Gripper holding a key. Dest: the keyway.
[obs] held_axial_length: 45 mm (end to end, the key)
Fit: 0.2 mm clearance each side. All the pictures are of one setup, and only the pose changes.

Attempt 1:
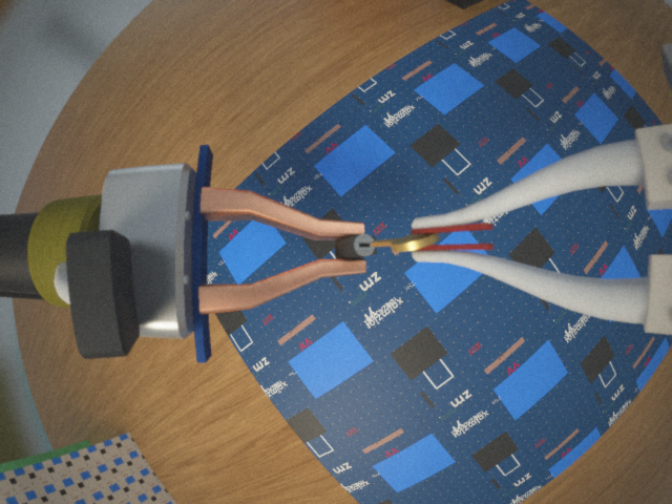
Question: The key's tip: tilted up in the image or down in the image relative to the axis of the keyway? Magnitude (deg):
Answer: 7 degrees up
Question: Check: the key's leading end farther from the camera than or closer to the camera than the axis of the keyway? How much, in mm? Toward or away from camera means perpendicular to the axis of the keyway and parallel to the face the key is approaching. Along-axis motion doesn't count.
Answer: 1.4 mm farther
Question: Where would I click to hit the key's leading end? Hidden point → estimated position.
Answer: (373, 243)
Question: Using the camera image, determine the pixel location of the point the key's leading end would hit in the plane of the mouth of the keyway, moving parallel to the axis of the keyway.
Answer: (366, 245)

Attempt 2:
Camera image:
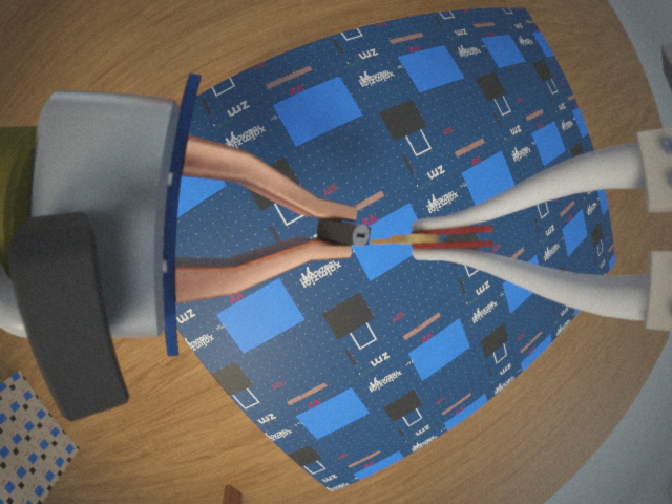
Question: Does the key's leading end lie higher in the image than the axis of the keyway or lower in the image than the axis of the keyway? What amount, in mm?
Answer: 1.7 mm lower
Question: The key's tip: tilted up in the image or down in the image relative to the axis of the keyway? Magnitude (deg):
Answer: 9 degrees down
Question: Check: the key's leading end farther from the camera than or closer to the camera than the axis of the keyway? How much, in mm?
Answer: 1.8 mm farther
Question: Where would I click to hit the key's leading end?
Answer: (373, 242)
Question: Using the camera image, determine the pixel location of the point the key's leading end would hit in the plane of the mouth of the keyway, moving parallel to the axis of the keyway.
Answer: (362, 239)

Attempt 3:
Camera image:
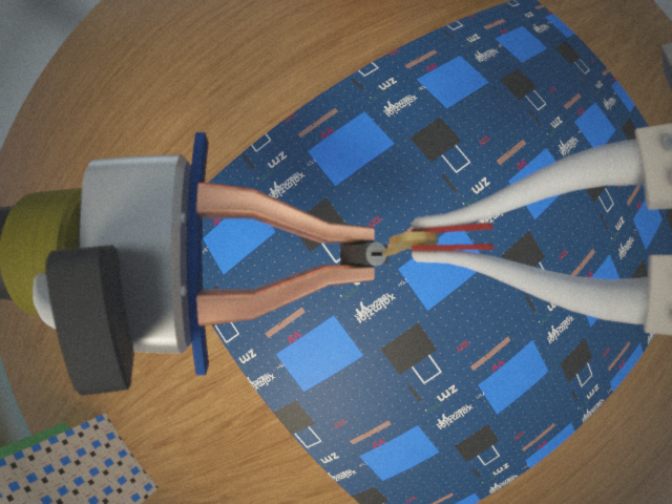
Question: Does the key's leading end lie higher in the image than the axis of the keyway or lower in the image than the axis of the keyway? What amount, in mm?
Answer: 0.2 mm higher
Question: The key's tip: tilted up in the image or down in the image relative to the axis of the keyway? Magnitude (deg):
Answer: 9 degrees down
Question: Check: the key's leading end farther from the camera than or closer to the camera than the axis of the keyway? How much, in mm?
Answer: 6.0 mm farther
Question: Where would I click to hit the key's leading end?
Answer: (386, 253)
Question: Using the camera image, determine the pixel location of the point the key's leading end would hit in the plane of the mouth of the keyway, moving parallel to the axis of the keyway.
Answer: (386, 253)

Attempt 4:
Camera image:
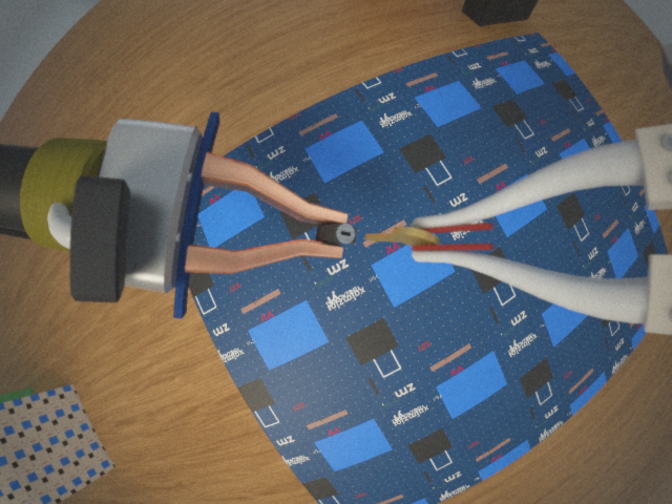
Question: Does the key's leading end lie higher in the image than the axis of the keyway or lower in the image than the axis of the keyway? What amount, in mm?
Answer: 3.1 mm lower
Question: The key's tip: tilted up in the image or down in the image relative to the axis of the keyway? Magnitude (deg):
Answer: 2 degrees up
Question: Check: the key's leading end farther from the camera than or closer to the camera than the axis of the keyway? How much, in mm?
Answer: 2.4 mm closer
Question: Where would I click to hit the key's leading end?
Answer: (367, 237)
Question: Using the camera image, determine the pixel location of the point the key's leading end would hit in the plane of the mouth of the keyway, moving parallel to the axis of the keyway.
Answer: (342, 238)

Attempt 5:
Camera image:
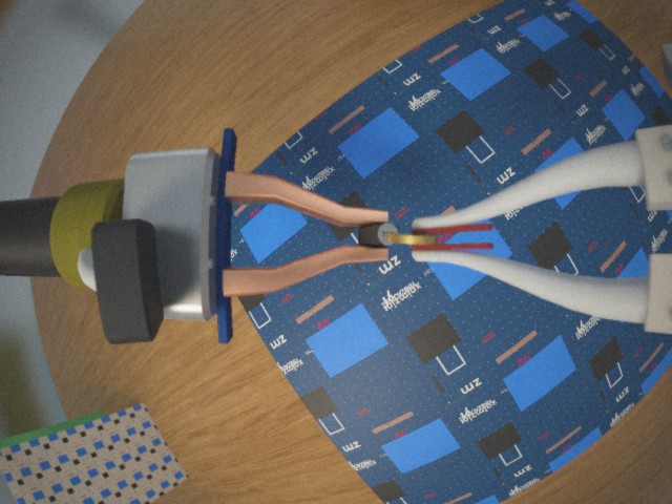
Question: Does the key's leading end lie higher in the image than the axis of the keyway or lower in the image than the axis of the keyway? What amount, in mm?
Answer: 0.2 mm lower
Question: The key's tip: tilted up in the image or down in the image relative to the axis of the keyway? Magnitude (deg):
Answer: 5 degrees up
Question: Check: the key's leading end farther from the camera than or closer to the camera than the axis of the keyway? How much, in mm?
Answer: 2.4 mm closer
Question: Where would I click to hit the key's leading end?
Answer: (388, 234)
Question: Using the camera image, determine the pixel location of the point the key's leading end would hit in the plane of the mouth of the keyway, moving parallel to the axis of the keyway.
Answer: (384, 235)

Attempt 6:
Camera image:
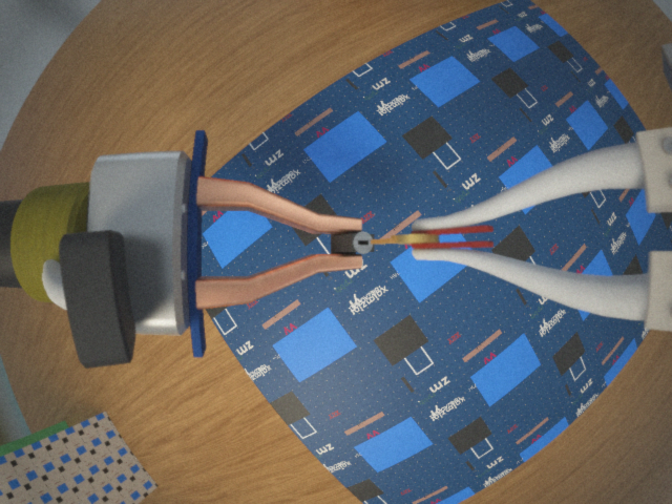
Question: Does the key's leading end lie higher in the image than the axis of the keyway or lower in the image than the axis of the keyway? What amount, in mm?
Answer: 0.0 mm
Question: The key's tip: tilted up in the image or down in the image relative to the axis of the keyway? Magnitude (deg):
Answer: 0 degrees
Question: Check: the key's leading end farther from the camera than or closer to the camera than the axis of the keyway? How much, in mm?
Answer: 0.0 mm
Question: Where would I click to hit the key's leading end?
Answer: (373, 242)
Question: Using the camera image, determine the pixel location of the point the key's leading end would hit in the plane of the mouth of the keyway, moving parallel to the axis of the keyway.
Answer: (363, 242)

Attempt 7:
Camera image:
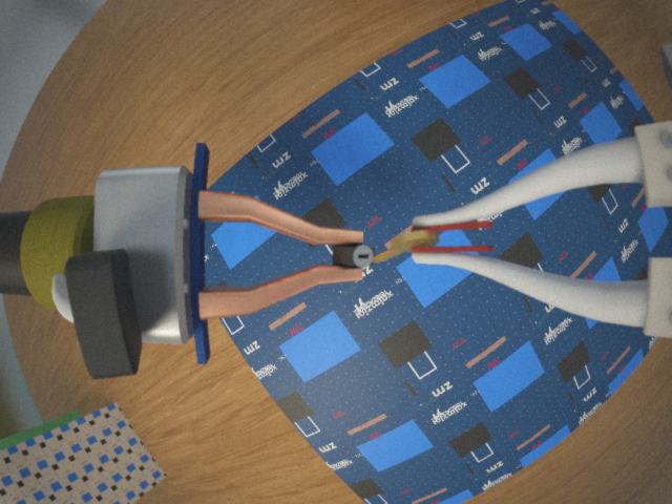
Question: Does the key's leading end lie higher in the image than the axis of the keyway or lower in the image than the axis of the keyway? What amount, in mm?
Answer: 1.7 mm lower
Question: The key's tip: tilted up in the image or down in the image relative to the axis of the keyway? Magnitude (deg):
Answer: 17 degrees down
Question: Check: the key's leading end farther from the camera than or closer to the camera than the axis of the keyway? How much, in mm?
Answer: 1.5 mm farther
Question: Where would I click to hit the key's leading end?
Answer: (375, 261)
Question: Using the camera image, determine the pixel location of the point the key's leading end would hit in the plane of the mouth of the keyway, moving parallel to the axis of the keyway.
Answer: (365, 259)

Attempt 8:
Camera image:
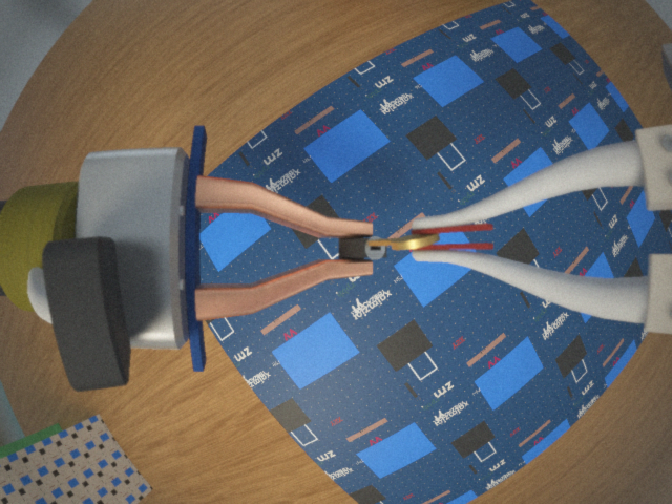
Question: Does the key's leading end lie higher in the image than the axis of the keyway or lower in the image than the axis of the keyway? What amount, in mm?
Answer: 3.0 mm higher
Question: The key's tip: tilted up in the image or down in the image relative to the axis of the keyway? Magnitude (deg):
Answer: 0 degrees
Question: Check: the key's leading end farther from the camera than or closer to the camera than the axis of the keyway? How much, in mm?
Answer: 3.2 mm closer
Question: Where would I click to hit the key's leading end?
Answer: (370, 242)
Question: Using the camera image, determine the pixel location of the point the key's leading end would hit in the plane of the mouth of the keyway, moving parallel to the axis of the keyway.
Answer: (370, 242)
